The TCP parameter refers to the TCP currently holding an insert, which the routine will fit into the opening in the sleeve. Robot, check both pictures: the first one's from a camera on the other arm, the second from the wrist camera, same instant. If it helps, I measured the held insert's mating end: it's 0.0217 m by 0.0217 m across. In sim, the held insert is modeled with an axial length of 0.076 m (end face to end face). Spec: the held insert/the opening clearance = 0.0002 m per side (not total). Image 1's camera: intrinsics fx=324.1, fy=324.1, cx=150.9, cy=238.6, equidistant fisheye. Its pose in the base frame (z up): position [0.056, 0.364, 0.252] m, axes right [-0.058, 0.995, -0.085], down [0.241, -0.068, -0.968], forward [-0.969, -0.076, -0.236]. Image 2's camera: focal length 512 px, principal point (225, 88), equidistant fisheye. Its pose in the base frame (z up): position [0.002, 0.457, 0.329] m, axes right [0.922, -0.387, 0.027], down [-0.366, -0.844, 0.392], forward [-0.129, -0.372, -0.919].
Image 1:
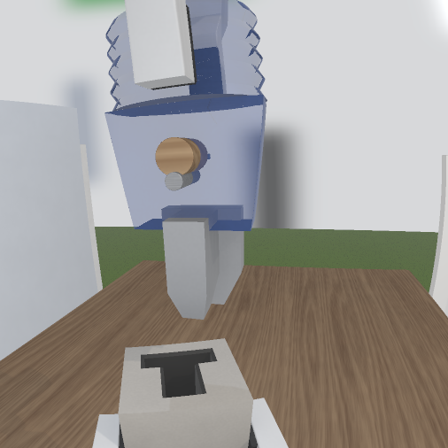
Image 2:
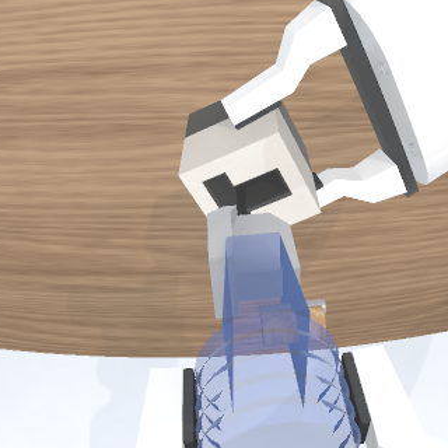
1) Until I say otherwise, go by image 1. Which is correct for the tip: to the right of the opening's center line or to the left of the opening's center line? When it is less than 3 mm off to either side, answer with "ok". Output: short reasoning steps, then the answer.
Tip at (199, 307), opening at (180, 371)
Gap along the axis ≈ 21.5 mm
Pushed straight in, it lands at (200, 371)
Its miss has a component of 20.5 px right
Scale that way ≈ 3.31 px/mm
Offset = 20.5 / 3.31 = 6.2 mm
=> right
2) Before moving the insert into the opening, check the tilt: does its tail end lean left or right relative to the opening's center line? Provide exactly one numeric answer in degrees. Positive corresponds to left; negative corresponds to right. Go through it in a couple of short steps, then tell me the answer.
Tip at (199, 307)
50 mm back along its center line: (188, 117)
If it were straight, that would be at (187, 119)
The difference has a component of 0.8 px right
At about 4.04 px/mm, that's 0.8 / 4.04 = 0.2 mm
Its tail end leans asin(0.2 / 50) = 0° that way
=> 0
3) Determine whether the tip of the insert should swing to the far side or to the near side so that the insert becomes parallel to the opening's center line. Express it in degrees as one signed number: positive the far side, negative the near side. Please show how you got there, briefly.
Tip at (199, 307)
50 mm back along its center line: (188, 117)
If it were straight, that would be at (187, 119)
The difference has a component of 2.3 px to the near side
At about 0.69 px/mm, that's 2.3 / 0.69 = 3.3 mm
Its tail end leans asin(3.3 / 50) = 4° that way, so its tip points to the far side
=> -4
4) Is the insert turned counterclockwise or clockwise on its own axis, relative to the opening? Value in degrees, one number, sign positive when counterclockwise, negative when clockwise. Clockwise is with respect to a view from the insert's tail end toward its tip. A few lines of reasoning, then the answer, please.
Across its tip, its midline runs from (177, 305) to (222, 309)
Matched to the opening, that would run from (175, 309) to (221, 304)
So it's rolled about 24° clockwise
=> -24
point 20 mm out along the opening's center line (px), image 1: (177, 312)
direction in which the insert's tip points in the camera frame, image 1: [0.08, 0.96, 0.26]
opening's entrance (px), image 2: (251, 195)
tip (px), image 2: (247, 222)
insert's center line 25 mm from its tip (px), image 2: (255, 282)
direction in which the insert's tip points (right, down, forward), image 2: [-0.05, -0.38, 0.92]
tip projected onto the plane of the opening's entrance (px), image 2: (246, 180)
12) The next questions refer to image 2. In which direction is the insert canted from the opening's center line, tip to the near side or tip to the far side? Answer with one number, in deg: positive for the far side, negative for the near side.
1
